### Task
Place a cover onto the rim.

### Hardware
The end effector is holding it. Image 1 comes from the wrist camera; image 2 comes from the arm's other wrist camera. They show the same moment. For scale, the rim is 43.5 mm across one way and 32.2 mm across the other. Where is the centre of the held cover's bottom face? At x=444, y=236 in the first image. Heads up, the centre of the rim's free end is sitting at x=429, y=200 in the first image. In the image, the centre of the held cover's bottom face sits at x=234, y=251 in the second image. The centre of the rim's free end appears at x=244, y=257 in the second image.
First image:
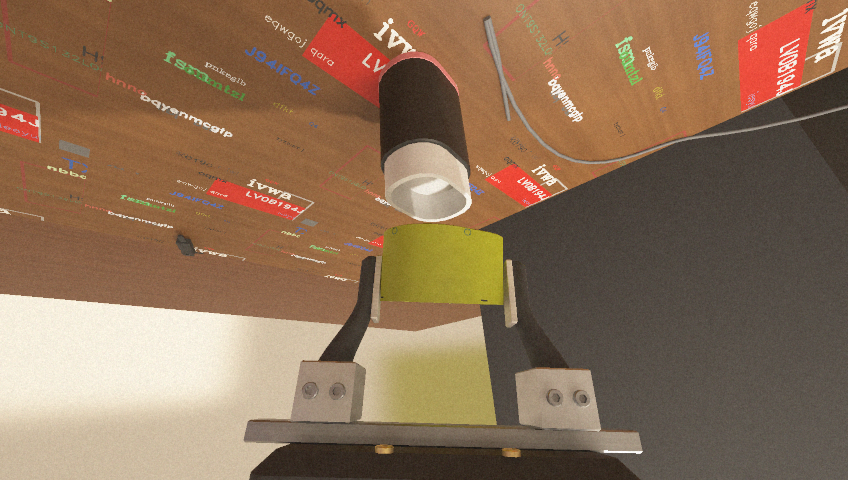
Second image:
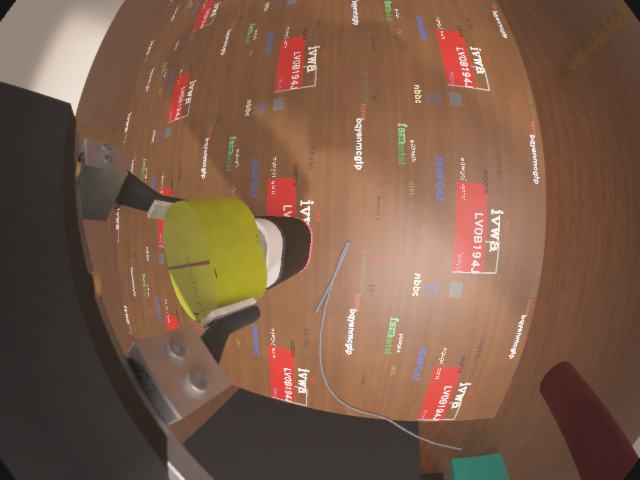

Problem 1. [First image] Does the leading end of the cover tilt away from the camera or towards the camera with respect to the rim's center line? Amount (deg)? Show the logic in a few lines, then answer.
If it were straight, the cover would be seen about 65° from end-on
It's seen about 78° from end-on
Its back end leans 78 - 65 = 13° away from the camera, so its leading end points towards the camera
Final answer: towards, 13 degrees
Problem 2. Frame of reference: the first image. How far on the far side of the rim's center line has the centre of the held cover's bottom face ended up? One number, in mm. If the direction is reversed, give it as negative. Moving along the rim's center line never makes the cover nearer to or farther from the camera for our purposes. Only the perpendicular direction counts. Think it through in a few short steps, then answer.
The first image: leading end at x=444, y=236, rim at x=429, y=200
The second image: leading end at x=234, y=251, rim at x=244, y=257
Let g be the gap along the axis, d the offset away from the first image's camera, and s the offset to the right in the first image
s ≈ 4.5 mm
In the first image it looks 14.7 mm out along the axis: 0.85 g + 0.52 d - 0.01 s = 14.7
In the second image it looks -3.4 mm across the axis (down is positive): 0.56 d + 0.83 s = -3.4
Solving: g = 25.1 mm, d = -12.7 mm
Final answer: -12.7
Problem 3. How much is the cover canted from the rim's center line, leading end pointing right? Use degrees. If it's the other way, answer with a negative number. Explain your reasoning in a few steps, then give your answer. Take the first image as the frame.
Leading end at x=444, y=236
20 mm back along its center line: x=442, y=287
If it were straight, that would be at x=449, y=285
The difference has a component of 6.4 px left
At about 2.64 px/mm, that's 6.4 / 2.64 = 2.4 mm
Its back end leans asin(2.4 / 20) = 7° that way, so its leading end points right
Final answer: 7
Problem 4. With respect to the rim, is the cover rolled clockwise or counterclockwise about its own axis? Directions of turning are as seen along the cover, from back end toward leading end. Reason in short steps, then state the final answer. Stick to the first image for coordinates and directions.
Across its leading end, its midline runs from x=390, y=227 to x=488, y=244
Matched to the rim, that would run from x=404, y=224 to x=473, y=246
So it's rolled about 20° counterclockwise
Final answer: counterclockwise
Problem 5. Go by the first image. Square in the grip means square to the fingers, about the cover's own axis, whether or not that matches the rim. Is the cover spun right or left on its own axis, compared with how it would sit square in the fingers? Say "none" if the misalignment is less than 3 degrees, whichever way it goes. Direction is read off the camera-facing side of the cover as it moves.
right
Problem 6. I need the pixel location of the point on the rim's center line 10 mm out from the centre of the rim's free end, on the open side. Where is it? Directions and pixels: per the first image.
x=431, y=219
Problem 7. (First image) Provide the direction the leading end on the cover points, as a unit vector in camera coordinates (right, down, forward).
[0.03, -0.99, 0.17]
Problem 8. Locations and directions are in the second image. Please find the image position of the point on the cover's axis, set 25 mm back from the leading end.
x=187, y=264
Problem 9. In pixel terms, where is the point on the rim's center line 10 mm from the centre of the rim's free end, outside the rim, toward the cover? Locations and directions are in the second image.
x=233, y=259
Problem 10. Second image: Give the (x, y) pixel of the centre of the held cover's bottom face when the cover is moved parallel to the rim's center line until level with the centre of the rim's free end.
x=261, y=246
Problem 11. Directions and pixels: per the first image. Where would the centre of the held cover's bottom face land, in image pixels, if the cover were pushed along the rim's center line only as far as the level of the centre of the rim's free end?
x=438, y=184
